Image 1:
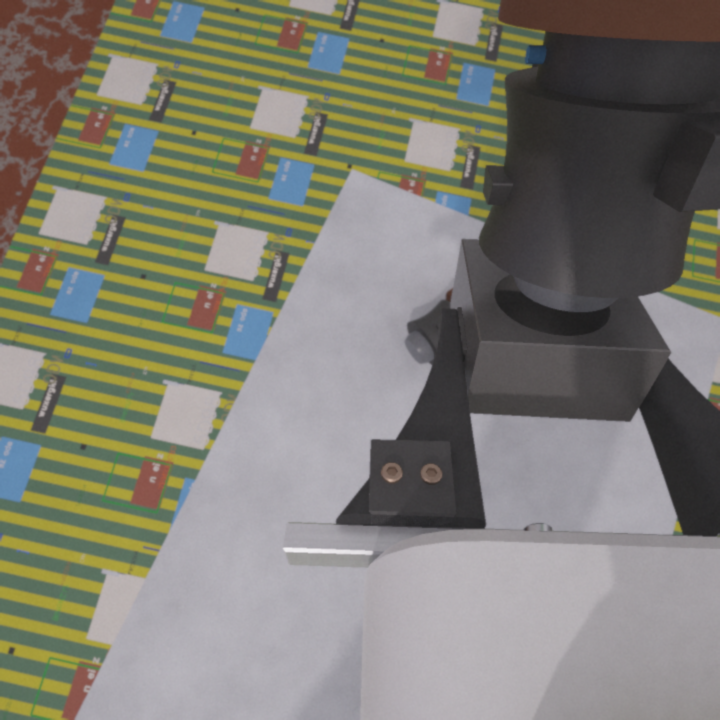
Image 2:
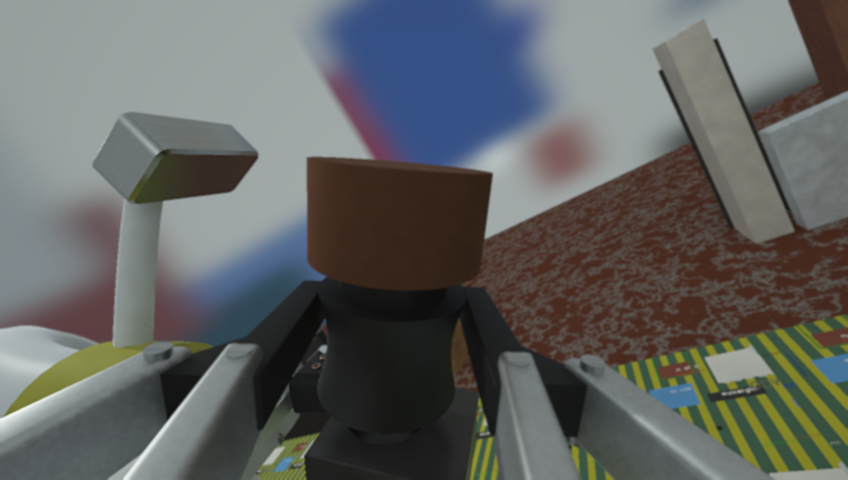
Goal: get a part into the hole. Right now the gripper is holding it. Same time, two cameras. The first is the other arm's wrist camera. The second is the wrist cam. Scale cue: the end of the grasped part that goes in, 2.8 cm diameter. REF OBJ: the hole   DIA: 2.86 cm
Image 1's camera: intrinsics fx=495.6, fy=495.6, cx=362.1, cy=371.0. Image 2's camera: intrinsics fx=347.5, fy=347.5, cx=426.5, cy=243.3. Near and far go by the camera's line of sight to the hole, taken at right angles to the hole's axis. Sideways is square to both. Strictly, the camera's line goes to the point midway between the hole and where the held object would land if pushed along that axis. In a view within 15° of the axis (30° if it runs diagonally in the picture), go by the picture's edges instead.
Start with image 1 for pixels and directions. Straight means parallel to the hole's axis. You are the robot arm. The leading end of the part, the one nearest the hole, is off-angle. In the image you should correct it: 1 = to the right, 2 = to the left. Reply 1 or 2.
2
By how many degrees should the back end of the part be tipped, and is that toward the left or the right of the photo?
2°, toward the right.
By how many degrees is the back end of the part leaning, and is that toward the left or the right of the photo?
2°, toward the left.
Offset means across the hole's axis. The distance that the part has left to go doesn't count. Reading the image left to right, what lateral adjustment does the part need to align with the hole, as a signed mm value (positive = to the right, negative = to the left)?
-2 mm
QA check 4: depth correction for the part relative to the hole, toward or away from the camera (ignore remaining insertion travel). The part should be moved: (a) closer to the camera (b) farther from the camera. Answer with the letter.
a
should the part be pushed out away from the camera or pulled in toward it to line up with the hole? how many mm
pulled in toward the camera, 2 mm
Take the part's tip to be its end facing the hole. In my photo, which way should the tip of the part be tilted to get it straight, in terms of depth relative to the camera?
Away from the camera
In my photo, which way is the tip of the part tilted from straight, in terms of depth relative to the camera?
Toward the camera
